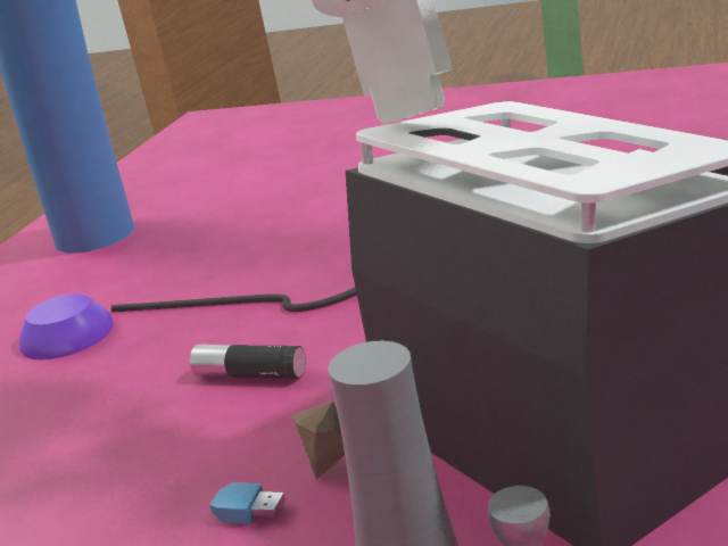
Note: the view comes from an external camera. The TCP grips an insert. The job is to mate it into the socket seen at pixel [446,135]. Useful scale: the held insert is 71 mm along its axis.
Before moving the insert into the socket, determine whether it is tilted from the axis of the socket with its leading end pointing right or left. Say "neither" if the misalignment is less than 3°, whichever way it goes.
right
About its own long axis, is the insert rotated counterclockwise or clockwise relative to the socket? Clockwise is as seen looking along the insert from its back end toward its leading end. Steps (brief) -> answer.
Across its leading end, its midline runs from (391, 122) to (442, 106)
Matched to the socket, that would run from (399, 120) to (434, 108)
So it's rolled about 22° counterclockwise
Answer: counterclockwise
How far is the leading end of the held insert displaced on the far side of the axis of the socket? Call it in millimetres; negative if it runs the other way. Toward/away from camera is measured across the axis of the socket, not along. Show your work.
Leading end at (416, 114), socket at (446, 135)
Gap along the axis ≈ 5.7 mm
Pushed straight in, it lands at (417, 127)
Its miss has a component of 9.3 px away from the camera
Scale that way ≈ 0.49 px/mm
Offset = 9.3 / 0.49 = 19.0 mm
Answer: 19.0
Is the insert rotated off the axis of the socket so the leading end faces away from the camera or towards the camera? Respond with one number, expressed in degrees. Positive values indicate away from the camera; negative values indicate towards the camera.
-13
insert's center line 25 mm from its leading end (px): (401, 59)
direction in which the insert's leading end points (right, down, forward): [0.27, 0.96, 0.11]
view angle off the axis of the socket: 77°
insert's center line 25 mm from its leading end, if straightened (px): (414, 58)
